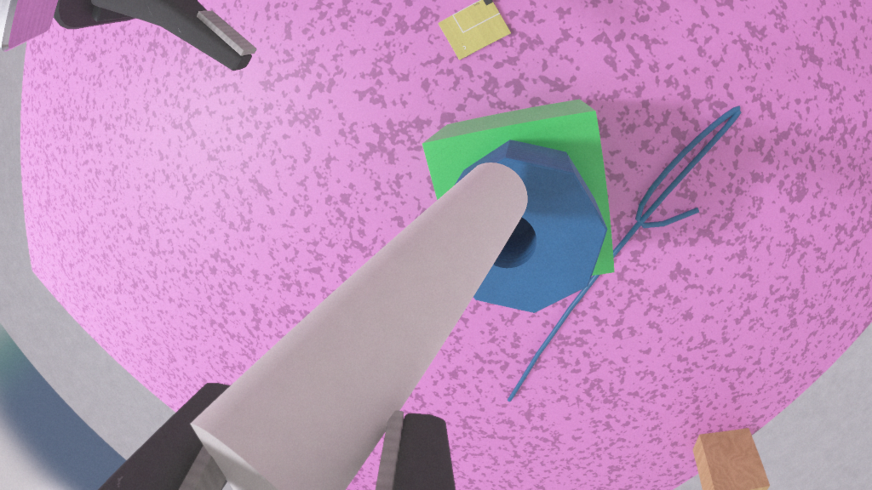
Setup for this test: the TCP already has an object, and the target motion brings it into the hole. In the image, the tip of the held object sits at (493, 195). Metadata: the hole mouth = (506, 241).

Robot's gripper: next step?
Tilt the object's rear end 11° right and 4° closer to the camera, pivoting on its tip. Roll it 18° counterclockwise, as seen from its rear end. Move the object 7.3 mm right and 20.6 mm farther from the camera. Then slide it straight in.
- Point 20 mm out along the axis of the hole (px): (502, 266)
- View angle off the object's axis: 26°
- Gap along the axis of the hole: 13.1 mm
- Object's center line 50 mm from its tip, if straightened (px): (471, 271)
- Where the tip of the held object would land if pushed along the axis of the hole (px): (497, 184)
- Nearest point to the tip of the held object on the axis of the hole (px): (503, 257)
